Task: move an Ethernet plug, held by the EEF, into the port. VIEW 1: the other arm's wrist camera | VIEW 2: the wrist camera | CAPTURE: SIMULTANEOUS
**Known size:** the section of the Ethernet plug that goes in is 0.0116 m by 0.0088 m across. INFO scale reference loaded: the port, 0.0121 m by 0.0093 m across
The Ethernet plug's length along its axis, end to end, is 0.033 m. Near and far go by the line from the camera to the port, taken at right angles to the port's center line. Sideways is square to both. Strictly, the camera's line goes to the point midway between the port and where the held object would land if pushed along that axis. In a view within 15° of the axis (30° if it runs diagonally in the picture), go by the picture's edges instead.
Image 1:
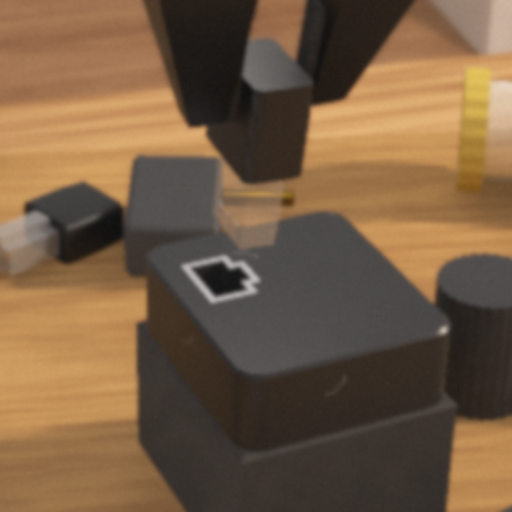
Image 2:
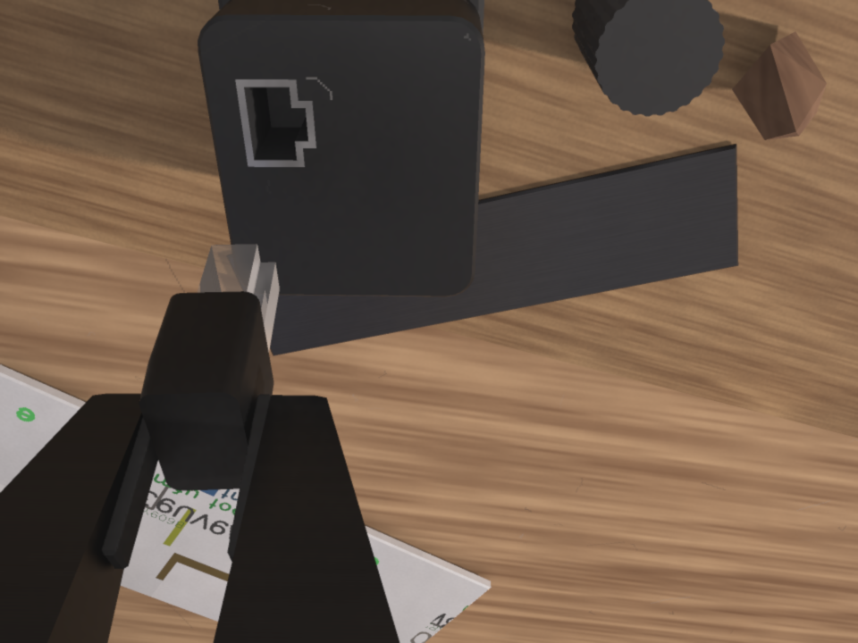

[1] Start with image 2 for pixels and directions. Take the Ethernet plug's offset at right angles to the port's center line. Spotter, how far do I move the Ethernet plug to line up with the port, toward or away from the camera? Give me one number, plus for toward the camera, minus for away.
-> +15.4 mm

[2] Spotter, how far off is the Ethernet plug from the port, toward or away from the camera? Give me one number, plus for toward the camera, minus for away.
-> -15.4 mm

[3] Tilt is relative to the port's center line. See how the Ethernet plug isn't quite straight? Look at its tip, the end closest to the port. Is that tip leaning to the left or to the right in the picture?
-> Left

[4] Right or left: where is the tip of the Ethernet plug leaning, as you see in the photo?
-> left

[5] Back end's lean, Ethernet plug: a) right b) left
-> a

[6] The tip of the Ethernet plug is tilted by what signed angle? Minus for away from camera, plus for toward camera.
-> +3°
